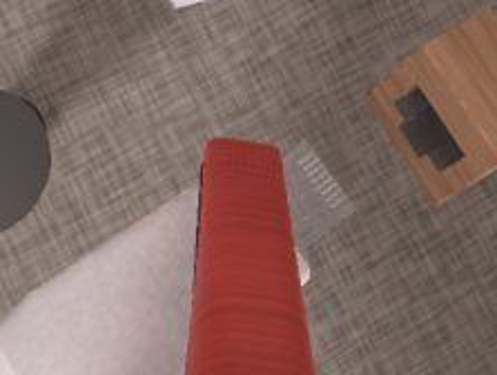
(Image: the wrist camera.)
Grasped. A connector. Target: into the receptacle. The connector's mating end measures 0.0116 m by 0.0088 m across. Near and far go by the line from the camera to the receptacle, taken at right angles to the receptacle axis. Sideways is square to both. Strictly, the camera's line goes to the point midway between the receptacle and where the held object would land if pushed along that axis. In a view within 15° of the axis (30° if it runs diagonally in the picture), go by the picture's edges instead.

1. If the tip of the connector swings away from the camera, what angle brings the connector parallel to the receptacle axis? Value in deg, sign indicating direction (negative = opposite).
-10
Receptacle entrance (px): [428, 128]
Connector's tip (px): [318, 183]
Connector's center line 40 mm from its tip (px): [105, 342]
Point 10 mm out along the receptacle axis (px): [382, 157]
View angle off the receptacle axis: 51°
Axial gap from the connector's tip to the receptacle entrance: 22.1 mm
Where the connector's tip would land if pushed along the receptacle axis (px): [424, 117]
